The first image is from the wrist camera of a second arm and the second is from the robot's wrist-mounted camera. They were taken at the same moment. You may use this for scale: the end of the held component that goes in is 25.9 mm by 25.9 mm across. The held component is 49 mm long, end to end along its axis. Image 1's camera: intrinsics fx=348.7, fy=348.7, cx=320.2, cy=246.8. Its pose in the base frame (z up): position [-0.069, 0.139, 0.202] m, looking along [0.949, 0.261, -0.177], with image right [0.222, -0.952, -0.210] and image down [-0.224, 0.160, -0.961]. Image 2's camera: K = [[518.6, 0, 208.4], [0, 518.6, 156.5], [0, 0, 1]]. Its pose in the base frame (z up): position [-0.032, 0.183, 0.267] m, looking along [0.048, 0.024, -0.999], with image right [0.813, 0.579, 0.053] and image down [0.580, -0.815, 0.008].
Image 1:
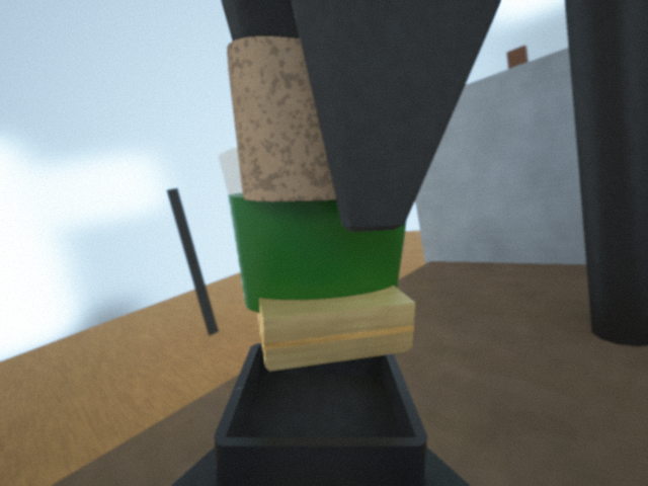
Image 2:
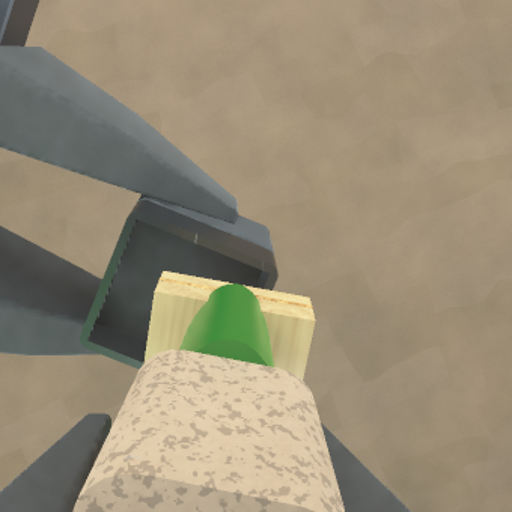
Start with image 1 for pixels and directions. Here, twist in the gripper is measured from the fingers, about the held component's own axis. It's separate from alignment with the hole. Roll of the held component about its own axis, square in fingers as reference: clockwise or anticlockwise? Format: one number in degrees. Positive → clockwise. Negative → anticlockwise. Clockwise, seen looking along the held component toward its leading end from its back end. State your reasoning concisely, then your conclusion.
Across its leading end, its midline runs from [263, 335] to [379, 321]
Square in the fingers, that would run from [264, 339] to [376, 318]
So it's rolled about 7° clockwise
So: 7

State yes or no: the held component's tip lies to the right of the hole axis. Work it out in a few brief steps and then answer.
Leading end at [323, 328], hole at [320, 382]
Gap along the axis ≈ 5.7 mm
Pushed straight in, it lands at [323, 353]
Its miss has a component of 3.2 px to the right
Scale that way ≈ 5.16 px/mm
Offset = 3.2 / 5.16 = 0.6 mm
So: yes

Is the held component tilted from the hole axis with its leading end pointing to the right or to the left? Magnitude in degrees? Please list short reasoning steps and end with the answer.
Leading end at [323, 328]
30 mm back along its center line: [323, 179]
If it were straight, that would be at [324, 179]
The difference has a component of 0.7 px to the left
At about 5.37 px/mm, that's 0.7 / 5.37 = 0.1 mm
Its back end leans asin(0.1 / 30) = 0° that way
So: 0°

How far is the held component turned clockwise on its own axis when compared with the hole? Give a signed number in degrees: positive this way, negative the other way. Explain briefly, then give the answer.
Across its leading end, its midline runs from [263, 335] to [379, 321]
Matched to the hole, that would run from [264, 328] to [383, 328]
So it's rolled about 14° anticlockwise
So: -14

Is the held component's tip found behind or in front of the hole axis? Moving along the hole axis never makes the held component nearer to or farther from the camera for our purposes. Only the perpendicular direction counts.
behind

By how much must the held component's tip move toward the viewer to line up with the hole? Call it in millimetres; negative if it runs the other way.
10.2

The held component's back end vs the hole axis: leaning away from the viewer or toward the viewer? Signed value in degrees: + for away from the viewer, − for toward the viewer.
-3

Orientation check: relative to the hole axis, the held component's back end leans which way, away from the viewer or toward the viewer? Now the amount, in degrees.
3° toward

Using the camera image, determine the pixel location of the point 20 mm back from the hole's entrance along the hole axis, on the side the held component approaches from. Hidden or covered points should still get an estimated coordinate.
[320, 274]

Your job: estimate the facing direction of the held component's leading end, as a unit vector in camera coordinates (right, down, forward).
[0.00, 0.97, 0.24]

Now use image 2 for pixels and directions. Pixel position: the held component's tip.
[224, 346]

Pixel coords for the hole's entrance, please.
[176, 307]

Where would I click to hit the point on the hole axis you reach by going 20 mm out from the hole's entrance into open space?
[163, 370]

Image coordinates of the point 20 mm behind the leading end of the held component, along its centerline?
[217, 421]

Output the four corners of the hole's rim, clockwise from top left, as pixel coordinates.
[136, 219], [270, 273], [214, 391], [87, 340]

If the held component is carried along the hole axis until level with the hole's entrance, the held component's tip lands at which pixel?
[224, 330]

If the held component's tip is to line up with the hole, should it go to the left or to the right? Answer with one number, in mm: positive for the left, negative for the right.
9.6
